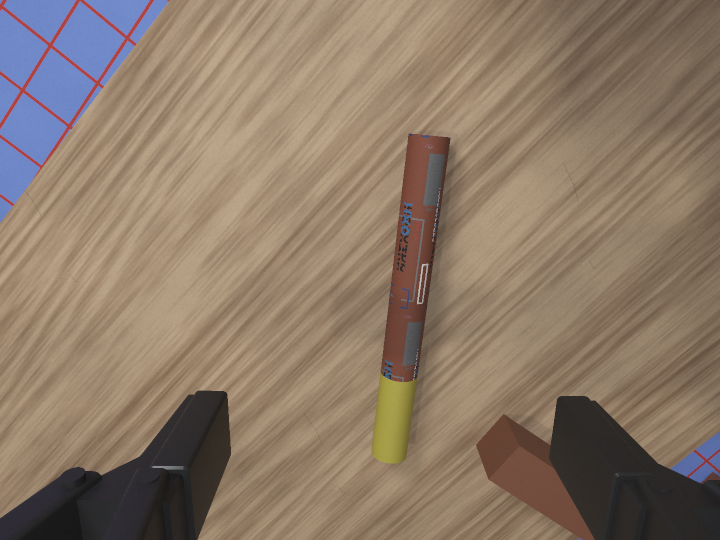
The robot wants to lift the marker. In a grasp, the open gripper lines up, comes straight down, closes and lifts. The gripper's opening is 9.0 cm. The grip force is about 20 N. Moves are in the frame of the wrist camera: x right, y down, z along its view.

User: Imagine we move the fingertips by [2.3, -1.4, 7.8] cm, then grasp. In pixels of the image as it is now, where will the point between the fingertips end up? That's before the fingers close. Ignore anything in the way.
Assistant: [431, 338]

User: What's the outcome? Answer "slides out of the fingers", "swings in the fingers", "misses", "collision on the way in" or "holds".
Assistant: holds
